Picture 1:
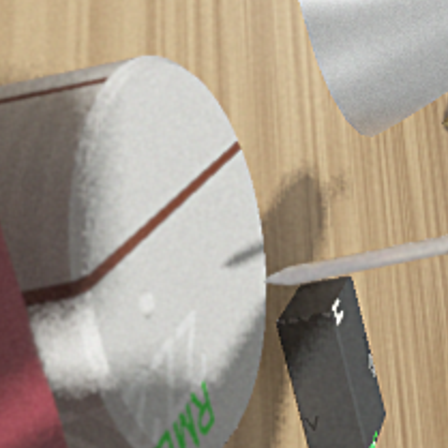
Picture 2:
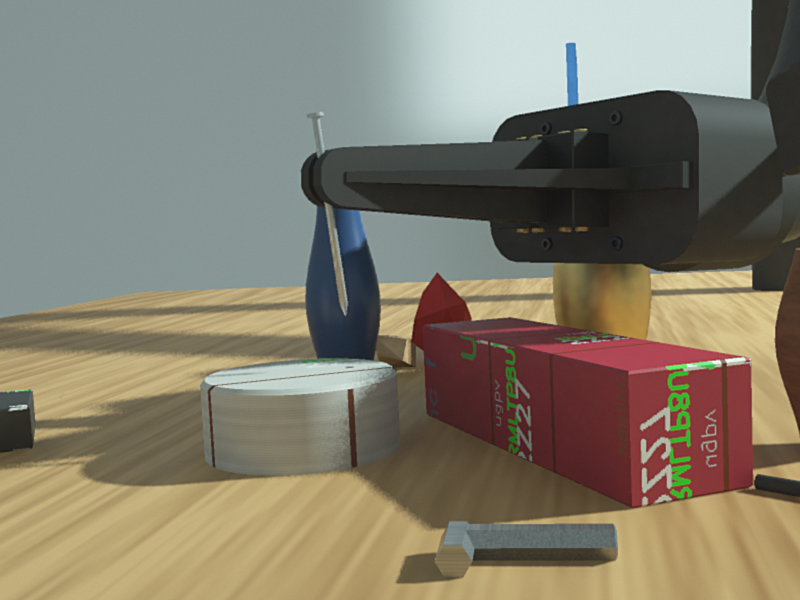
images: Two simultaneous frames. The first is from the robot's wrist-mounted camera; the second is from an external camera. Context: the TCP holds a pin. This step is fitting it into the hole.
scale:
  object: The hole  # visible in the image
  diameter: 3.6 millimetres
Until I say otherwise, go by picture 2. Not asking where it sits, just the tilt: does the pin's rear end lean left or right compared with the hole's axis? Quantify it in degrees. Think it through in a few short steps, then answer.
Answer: Leading end at (345, 315)
50 mm back along its center line: (319, 146)
If it were straight, that would be at (336, 144)
The difference has a component of 16.6 px left
At about 3.44 px/mm, that's 16.6 / 3.44 = 4.8 mm
Its rear end leans asin(4.8 / 50) = 6° that way, so its leading end points right
=> left, 6°
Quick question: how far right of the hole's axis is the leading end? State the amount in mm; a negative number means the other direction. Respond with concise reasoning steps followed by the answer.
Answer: Leading end at (345, 315), hole at (348, 367)
Gap along the axis ≈ 15.5 mm
Pushed straight in, it lands at (348, 367)
Its miss has a component of 0.0 px left
Scale that way ≈ 3.37 px/mm
Offset = 0.0 / 3.37 = 0.0 mm
=> 0.0
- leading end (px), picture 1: (263, 281)
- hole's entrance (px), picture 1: (147, 303)
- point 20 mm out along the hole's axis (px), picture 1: (297, 274)
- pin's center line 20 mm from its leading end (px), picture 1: (419, 250)
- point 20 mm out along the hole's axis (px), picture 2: (344, 300)
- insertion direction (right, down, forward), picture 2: [0.05, 1.00, 0.08]
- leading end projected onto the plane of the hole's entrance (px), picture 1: (147, 303)
